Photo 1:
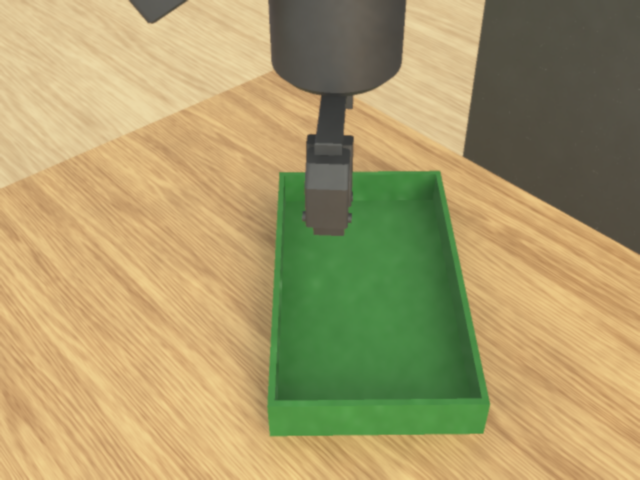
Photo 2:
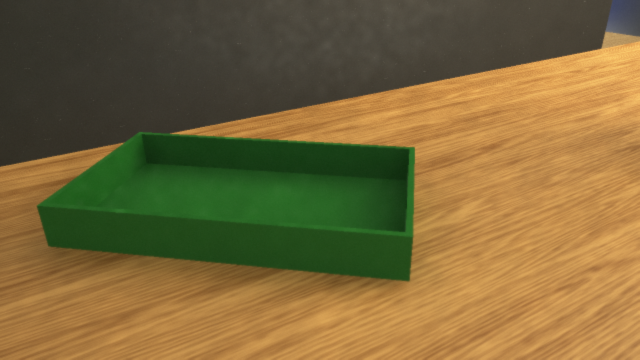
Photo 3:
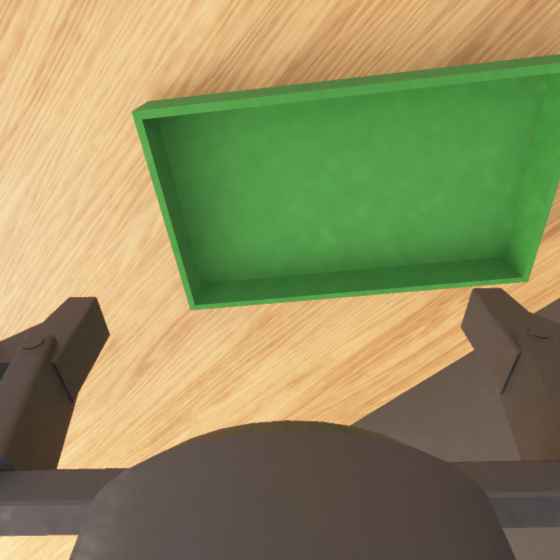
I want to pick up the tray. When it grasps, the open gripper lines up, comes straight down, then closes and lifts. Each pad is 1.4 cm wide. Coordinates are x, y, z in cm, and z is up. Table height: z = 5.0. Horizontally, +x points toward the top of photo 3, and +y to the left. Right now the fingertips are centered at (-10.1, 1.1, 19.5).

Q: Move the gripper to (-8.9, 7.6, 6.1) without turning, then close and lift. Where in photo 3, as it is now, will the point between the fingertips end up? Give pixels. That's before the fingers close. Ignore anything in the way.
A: (163, 142)

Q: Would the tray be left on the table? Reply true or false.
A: false
